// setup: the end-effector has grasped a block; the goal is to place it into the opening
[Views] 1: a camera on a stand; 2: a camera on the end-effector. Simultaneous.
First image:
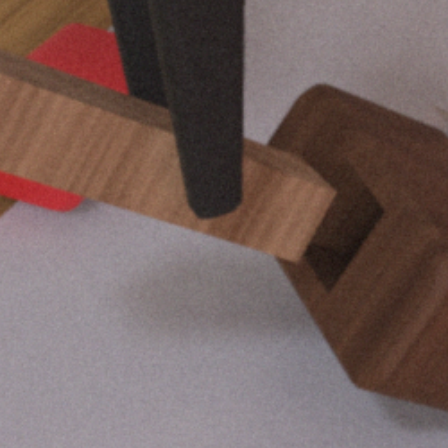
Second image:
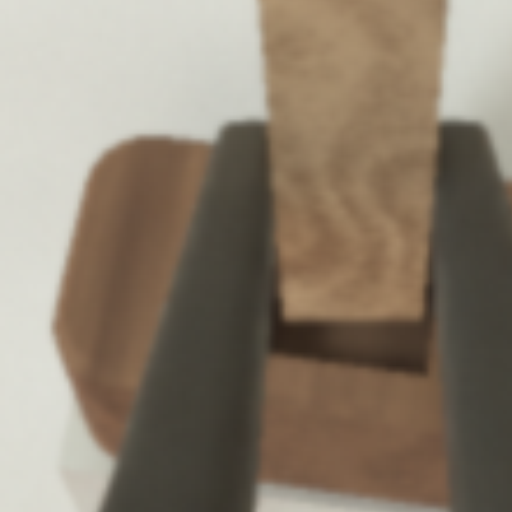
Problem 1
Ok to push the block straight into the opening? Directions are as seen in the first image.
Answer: Not yet. Turn the block 8 degrees clockwise, as seen from its back end. Then slide it straight in.
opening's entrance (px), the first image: [337, 224]
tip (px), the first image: [302, 210]
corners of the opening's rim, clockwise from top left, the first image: [345, 155], [385, 211], [328, 294], [291, 235]
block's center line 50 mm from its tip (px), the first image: [62, 129]
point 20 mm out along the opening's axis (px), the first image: [250, 195]
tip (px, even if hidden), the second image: [353, 258]
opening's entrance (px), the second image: [353, 284]
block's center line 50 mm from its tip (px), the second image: [353, 36]
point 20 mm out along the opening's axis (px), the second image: [353, 212]
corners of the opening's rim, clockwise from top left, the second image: [284, 196], [446, 217], [427, 376], [256, 353]
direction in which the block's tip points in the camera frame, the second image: [0.00, 0.55, 0.83]
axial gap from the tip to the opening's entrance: 8.3 mm
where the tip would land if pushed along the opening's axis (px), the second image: [353, 286]
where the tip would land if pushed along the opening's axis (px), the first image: [338, 222]
